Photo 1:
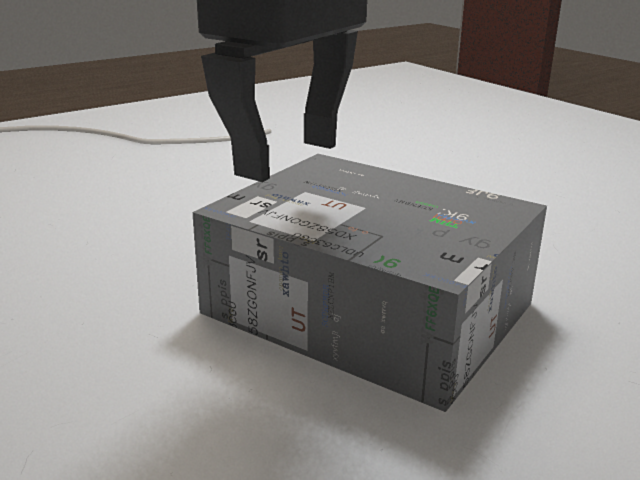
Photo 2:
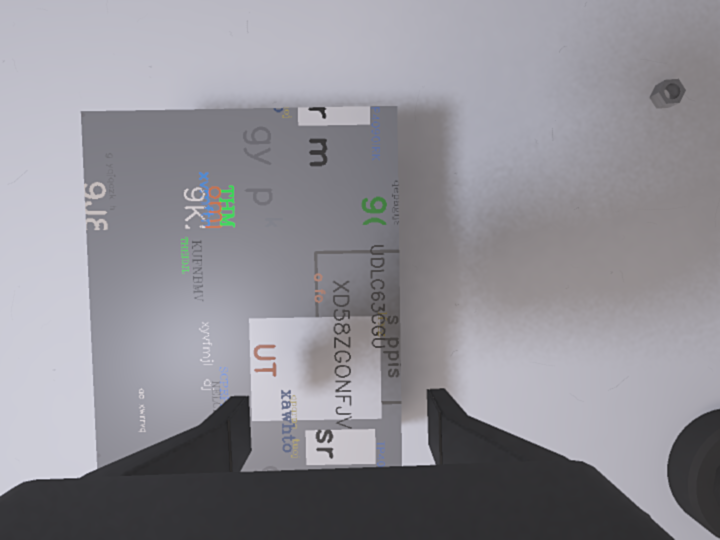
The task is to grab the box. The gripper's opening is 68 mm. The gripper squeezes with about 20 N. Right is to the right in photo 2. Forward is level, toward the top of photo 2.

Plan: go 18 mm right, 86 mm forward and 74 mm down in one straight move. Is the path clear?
No.
